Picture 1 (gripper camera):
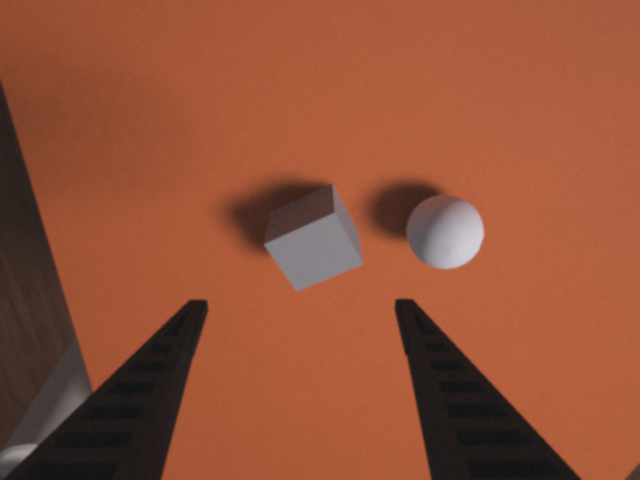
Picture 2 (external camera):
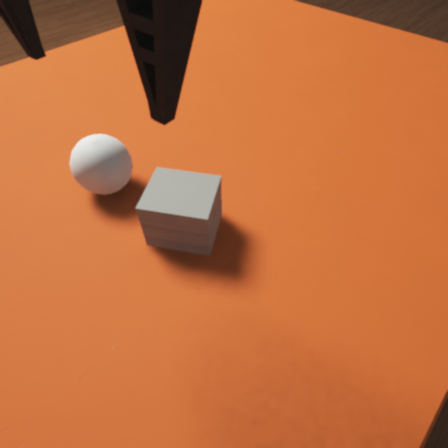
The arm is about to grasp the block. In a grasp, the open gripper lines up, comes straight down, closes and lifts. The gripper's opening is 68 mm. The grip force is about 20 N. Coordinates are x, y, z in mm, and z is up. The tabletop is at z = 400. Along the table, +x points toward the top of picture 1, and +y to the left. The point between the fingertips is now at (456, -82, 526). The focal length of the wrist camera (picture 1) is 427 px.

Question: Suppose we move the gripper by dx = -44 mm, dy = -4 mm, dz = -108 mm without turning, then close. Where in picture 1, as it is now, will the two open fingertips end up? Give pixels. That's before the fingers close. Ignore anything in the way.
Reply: (260, 243) and (367, 243)

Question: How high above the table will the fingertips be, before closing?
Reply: 17 mm

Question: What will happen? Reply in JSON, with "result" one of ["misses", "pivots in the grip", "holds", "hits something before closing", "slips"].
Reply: {"result": "holds"}
